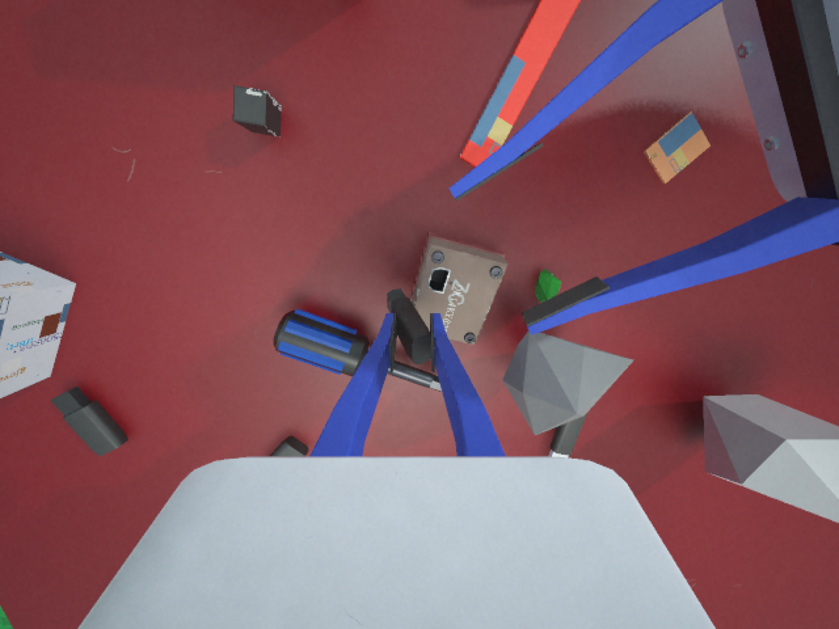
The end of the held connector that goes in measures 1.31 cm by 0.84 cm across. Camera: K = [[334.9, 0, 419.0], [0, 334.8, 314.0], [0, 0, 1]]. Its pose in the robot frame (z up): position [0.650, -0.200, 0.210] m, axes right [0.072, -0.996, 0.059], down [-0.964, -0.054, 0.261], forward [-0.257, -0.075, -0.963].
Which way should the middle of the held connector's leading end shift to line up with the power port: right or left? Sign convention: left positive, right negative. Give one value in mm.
-25.1
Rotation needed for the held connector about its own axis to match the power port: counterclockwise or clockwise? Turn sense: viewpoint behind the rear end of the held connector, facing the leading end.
clockwise
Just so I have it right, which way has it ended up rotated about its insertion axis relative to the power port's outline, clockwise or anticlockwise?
Anticlockwise
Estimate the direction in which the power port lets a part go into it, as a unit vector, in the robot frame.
[0.23, -0.04, -0.97]
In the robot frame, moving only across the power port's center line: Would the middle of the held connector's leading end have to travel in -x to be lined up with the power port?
no
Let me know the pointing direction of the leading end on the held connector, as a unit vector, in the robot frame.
[0.31, 0.32, -0.90]
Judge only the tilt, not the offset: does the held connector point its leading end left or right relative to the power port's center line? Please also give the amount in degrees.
left, 21°
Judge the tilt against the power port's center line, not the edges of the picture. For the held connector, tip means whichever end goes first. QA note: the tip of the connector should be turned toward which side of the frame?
Right
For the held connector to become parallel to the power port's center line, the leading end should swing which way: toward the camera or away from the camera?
away
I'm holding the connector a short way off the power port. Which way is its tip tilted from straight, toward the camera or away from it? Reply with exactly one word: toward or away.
toward
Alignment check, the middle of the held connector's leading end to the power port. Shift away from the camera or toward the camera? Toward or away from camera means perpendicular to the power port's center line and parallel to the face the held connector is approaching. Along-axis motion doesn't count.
toward
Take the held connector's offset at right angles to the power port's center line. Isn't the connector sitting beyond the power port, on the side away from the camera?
Yes
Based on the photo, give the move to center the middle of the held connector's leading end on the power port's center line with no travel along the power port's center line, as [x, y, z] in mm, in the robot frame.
[12.4, -24.4, 4.0]
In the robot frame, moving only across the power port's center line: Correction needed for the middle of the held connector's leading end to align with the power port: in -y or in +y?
-y
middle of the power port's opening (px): (438, 279)
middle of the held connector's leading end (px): (393, 299)
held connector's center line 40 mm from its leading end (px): (417, 341)
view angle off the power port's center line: 23°
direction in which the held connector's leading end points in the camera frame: [-0.35, -0.55, 0.76]
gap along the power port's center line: 2.3 mm
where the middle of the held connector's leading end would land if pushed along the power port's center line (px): (394, 297)
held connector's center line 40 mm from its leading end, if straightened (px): (387, 336)
